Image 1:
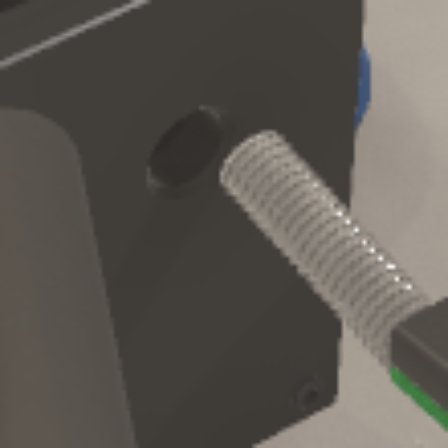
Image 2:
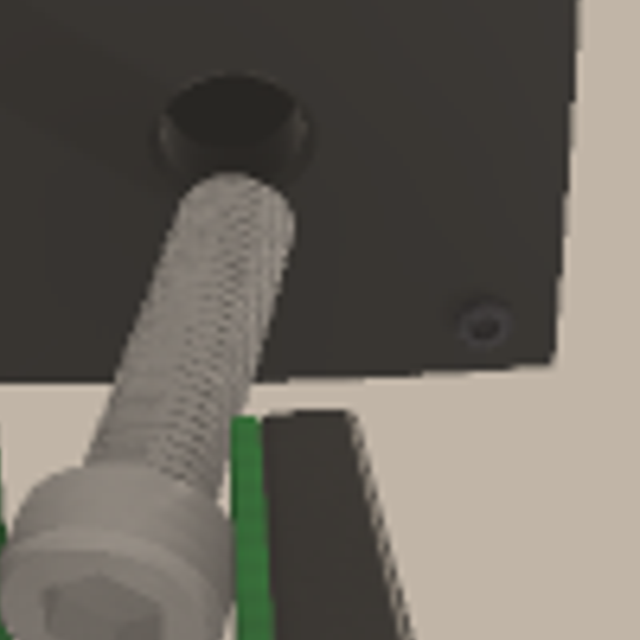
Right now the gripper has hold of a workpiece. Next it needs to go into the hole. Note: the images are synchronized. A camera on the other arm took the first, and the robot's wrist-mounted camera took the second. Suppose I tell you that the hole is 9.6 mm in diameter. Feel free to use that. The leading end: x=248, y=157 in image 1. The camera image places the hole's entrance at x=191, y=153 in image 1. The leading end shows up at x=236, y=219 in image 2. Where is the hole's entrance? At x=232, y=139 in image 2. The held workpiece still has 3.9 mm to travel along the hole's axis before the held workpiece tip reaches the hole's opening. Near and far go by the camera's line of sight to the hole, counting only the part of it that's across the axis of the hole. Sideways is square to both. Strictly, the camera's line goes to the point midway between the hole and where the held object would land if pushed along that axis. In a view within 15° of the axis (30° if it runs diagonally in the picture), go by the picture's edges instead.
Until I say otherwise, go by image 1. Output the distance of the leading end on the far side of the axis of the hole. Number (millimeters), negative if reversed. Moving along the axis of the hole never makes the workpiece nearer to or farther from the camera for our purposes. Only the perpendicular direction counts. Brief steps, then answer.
Image 1: leading end at x=248, y=157, hole at x=191, y=153
Image 2: leading end at x=236, y=219, hole at x=232, y=139
Let g be the gap along the axis, d the offset away from image 1's camera, and s the offset downward in image 1
s ≈ -3.6 mm
In image 1 it looks 4.5 mm out along the axis: 0.81 g + 0.58 d = 4.5
In image 2 it looks 0.0 mm across the axis (right is positive): -0.84 d - 0.54 s = 0.0
Solving: g = 3.9 mm, d = 2.3 mm
Answer: 2.3
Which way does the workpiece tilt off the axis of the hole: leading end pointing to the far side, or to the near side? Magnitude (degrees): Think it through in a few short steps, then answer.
Leading end at x=248, y=157
20 mm back along its center line: x=374, y=297
If it were straight, that would be at x=377, y=270
The difference has a component of 18.7 px to the far side
At about 5.51 px/mm, that's 18.7 / 5.51 = 3.4 mm
Its back end leans asin(3.4 / 20) = 10° that way, so its leading end points to the near side
Answer: near side, 10°
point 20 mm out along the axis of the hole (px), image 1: x=317, y=266
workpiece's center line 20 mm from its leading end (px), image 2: x=178, y=399
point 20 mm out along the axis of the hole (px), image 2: x=242, y=308
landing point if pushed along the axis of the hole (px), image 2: x=235, y=189
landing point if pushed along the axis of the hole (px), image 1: x=224, y=136
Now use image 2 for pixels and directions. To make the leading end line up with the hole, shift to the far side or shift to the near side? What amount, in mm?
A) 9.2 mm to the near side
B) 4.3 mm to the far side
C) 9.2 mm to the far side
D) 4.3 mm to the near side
D
